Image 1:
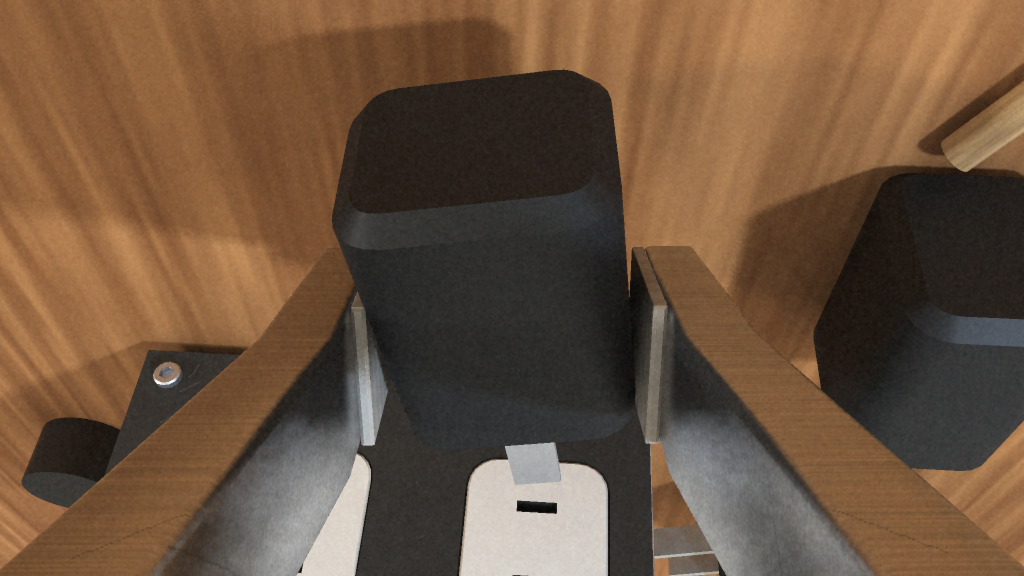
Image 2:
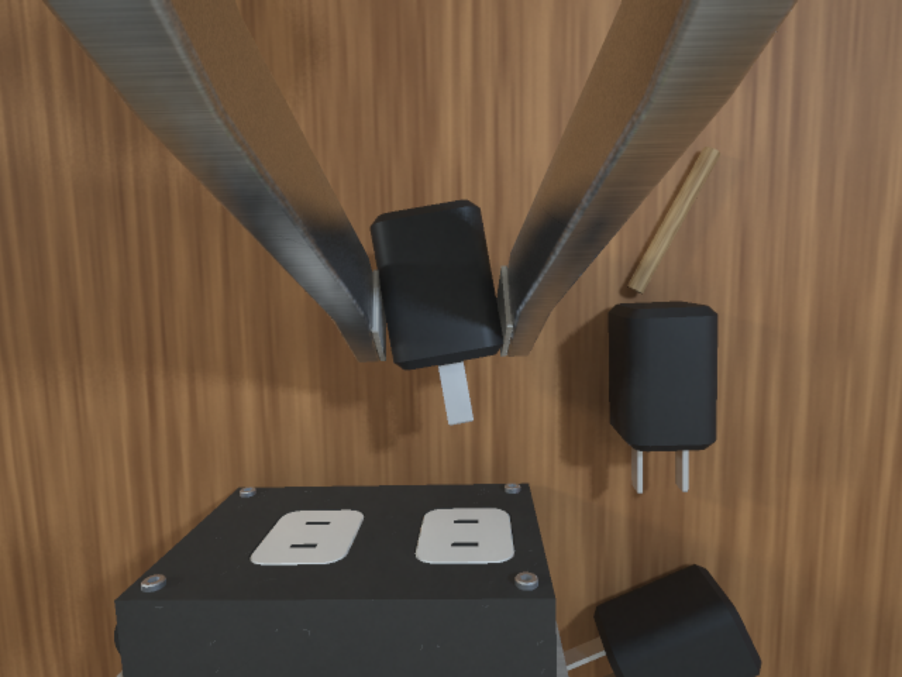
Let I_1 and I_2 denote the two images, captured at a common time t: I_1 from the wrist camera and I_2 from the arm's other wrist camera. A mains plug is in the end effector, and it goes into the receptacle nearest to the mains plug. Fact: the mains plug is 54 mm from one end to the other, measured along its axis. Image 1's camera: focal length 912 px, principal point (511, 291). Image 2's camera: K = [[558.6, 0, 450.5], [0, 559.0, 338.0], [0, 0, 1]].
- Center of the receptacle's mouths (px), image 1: (535, 543)
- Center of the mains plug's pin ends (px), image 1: (537, 440)
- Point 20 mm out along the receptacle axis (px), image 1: (537, 494)
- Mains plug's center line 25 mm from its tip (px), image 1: (513, 326)
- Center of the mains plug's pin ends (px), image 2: (460, 419)
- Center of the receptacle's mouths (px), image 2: (465, 532)
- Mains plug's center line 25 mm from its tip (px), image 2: (443, 324)
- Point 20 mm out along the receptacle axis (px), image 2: (462, 458)
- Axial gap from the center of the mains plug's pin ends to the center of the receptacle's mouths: 29 mm
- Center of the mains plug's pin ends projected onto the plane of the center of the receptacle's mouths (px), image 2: (464, 525)
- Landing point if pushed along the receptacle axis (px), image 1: (533, 519)
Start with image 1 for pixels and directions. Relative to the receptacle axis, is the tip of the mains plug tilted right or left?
Right
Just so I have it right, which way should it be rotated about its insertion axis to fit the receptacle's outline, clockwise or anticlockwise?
Clockwise
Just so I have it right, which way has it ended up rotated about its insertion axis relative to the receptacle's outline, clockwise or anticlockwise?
Anticlockwise
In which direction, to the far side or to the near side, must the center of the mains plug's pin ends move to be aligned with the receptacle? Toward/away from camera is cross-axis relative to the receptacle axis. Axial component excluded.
Near side
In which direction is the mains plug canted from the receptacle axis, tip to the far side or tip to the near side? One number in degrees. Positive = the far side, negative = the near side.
-6
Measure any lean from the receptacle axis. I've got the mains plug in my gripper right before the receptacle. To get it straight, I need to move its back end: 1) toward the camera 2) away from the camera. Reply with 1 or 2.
1
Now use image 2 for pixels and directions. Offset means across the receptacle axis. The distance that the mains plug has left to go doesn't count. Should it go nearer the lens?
Yes
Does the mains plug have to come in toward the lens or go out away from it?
in
